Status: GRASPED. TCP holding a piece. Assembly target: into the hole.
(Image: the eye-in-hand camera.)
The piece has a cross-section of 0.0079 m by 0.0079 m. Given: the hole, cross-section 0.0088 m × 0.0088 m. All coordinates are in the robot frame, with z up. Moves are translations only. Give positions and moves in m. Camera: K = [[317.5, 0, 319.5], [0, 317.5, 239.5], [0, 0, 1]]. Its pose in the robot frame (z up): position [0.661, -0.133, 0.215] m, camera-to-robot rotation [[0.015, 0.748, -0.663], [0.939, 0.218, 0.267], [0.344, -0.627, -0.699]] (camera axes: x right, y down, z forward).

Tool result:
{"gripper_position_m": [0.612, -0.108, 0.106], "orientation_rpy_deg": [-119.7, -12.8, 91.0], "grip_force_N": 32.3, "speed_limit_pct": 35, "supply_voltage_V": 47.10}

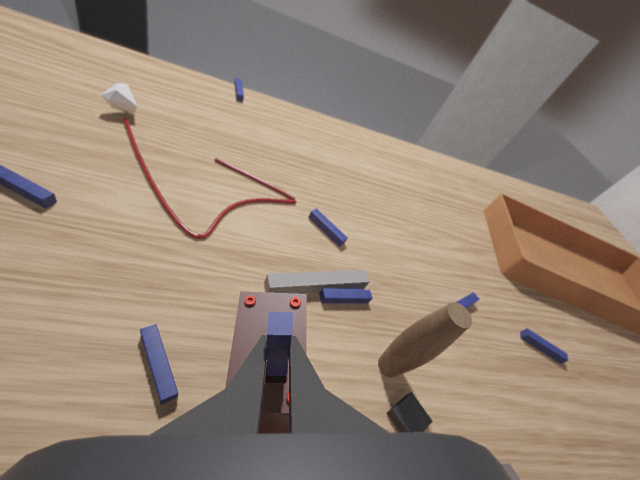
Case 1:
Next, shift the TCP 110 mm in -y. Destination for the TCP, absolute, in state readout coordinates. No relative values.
[0.612, -0.218, 0.106]
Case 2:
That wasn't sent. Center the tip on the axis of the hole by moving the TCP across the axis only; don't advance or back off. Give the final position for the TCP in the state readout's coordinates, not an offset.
[0.612, -0.108, 0.106]
